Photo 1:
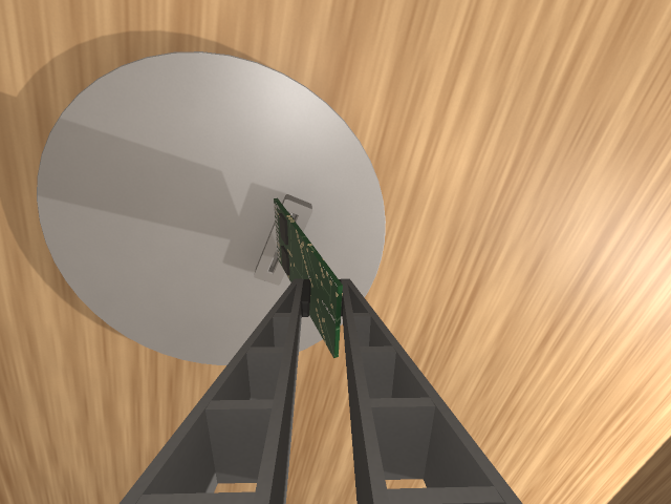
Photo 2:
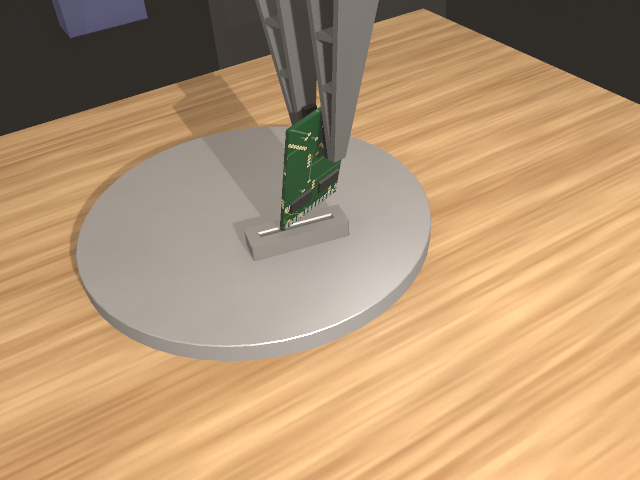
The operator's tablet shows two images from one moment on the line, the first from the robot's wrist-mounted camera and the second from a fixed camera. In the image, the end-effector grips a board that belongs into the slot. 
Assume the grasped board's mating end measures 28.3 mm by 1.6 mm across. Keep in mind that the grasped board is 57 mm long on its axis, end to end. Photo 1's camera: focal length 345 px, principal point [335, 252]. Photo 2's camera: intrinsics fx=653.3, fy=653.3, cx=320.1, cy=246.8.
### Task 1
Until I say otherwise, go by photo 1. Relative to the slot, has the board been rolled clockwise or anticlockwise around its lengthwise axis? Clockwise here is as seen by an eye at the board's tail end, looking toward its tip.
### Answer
anticlockwise
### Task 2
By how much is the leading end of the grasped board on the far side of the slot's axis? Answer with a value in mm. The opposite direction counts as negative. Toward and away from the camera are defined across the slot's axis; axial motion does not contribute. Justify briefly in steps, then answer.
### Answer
Photo 1: tip at [277, 230], slot at [282, 244]
Photo 2: tip at [308, 210], slot at [296, 225]
Let g be the gap along the axis, d the offset away from photo 1's camera, and s the offset to the right in photo 1
s ≈ -2.6 mm
In photo 1 it looks -5.7 mm out along the axis: 0.43 g + 0.9 d + 0.02 s = -5.7
In photo 2 it looks 5.3 mm out along the axis: 0.79 g - 0.29 d - 0.54 s = 5.3
Solving: g = 2.2 mm, d = -7.3 mm
So: -7.3
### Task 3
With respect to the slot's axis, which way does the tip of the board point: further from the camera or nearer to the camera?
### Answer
nearer
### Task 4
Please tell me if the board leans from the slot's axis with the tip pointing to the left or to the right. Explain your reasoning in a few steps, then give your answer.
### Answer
Tip at [277, 230]
50 mm back along its center line: [327, 308]
If it were straight, that would be at [267, 299]
The difference has a component of 61.9 px to the right
At about 3.48 px/mm, that's 61.9 / 3.48 = 17.8 mm
Its tail end leans asin(17.8 / 50) = 21° that way, so its tip points to the left
So: left
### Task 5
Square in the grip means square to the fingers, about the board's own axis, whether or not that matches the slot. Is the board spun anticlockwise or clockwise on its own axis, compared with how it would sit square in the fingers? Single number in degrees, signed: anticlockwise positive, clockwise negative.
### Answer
-1
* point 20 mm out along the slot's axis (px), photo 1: [279, 267]
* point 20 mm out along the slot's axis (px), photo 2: [291, 181]
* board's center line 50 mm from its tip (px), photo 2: [319, 123]
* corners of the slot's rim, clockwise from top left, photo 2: [259, 233], [330, 214], [332, 217], [261, 236]
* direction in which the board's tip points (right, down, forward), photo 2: [-0.08, 0.50, 0.86]
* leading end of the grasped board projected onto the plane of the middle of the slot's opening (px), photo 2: [308, 214]
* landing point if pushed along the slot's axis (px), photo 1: [277, 228]
